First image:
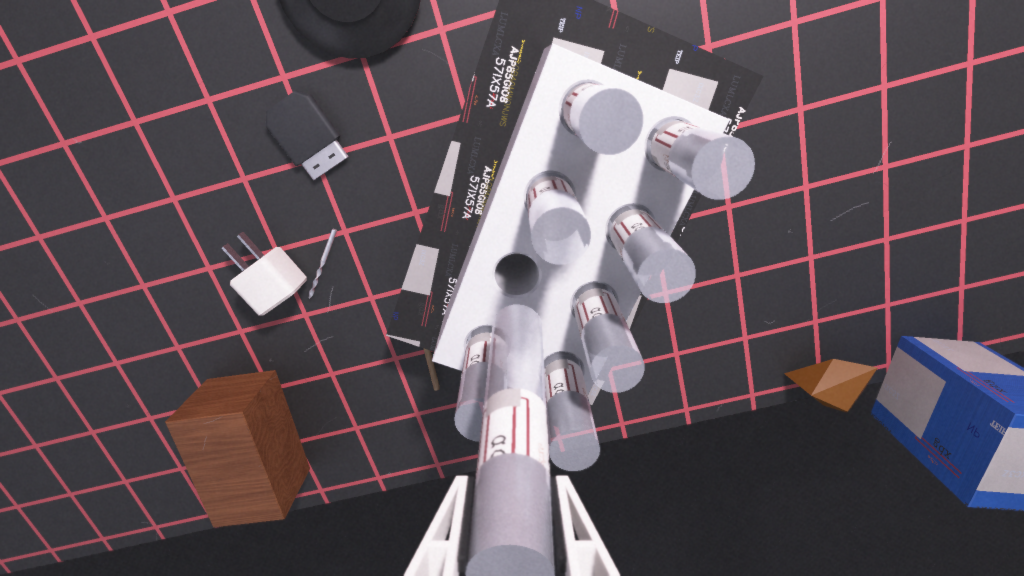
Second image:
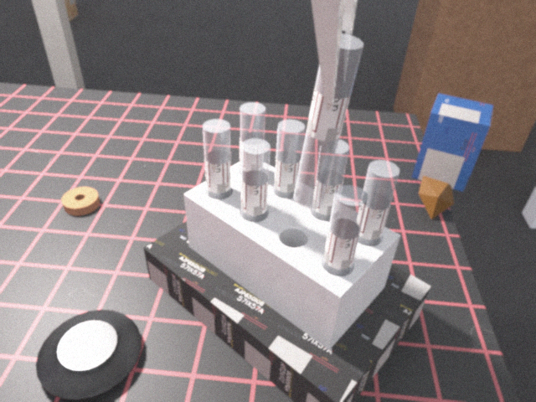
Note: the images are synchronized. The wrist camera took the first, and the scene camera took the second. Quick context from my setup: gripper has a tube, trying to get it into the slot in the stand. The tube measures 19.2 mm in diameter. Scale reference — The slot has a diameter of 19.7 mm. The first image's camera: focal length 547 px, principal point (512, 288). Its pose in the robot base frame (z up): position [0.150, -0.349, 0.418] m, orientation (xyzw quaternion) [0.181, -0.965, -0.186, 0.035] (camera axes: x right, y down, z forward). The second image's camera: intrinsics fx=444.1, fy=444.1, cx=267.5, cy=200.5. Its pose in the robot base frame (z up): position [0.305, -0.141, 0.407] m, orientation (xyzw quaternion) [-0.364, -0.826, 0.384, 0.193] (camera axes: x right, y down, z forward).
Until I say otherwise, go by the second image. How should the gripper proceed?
Tilt the tube's back end 4 deg to the left and 2 deg further from the camera, pivoting on its tip. Shift the tube 7 mm to the left and 2 mm further from the camera. Then guide it straight in.
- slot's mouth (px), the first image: (516, 275)
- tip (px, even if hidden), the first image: (517, 325)
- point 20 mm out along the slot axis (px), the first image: (517, 292)
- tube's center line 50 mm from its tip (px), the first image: (514, 408)
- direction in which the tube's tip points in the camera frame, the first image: [0.02, -0.45, 0.89]
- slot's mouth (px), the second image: (293, 236)
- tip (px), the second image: (308, 200)
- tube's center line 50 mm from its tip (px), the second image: (322, 135)
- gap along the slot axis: 36 mm
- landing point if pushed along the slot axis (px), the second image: (303, 239)
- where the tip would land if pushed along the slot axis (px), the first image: (516, 290)
